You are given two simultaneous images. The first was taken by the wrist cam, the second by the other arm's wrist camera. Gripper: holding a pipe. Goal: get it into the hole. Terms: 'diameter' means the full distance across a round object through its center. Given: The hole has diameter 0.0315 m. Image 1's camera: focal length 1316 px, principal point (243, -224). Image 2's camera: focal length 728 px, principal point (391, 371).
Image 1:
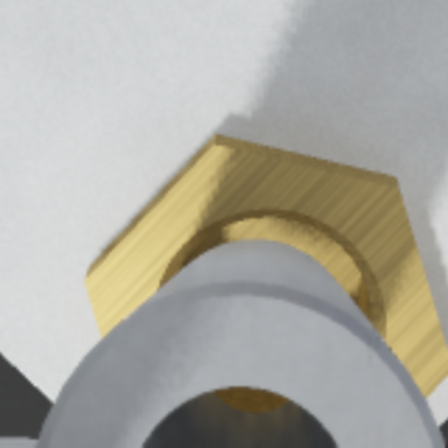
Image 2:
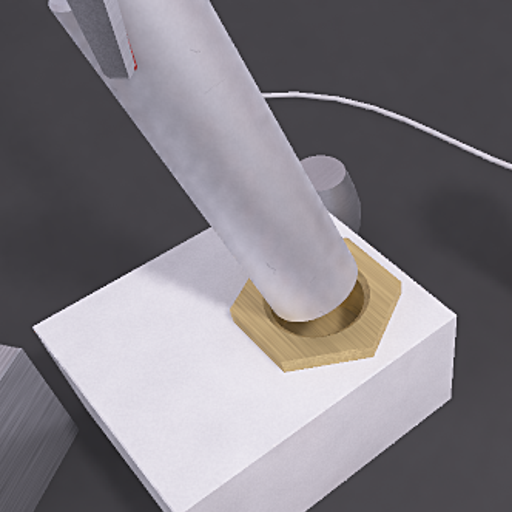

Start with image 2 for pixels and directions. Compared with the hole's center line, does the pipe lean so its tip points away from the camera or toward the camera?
Toward
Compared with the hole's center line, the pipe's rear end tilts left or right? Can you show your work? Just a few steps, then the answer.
Tip at (313, 284)
50 mm back along its center line: (234, 161)
If it were straight, that would be at (292, 154)
The difference has a component of 59.7 px left
At about 3.79 px/mm, that's 59.7 / 3.79 = 15.8 mm
Its rear end leans asin(15.8 / 50) = 18° that way, so its tip points right
=> Left
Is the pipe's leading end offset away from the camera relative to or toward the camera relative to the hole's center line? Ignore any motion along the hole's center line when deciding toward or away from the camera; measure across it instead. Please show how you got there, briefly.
Image 2: tip at (313, 284), hole at (316, 295)
Image 1: tip at (255, 350), hole at (268, 325)
Let g be the gap along the axis, d the offset away from image 2's camera, and s the offset to the right in image 2
s ≈ -0.3 mm
In image 2 it looks 3.7 mm out along the axis: 0.67 g + 0.74 d = 3.7
In image 1 it looks -2.0 mm across the axis (right is positive): 0.97 d + 0.25 s = -2.0
Solving: g = 7.7 mm, d = -2.0 mm
=> Toward
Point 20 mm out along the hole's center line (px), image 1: (270, 390)
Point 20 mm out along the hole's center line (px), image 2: (309, 251)
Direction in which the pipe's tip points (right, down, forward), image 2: [0.35, 0.57, 0.75]
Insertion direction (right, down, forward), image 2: [0.02, 0.59, 0.81]
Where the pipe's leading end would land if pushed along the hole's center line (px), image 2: (316, 300)
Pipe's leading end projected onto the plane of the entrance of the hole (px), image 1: (255, 327)
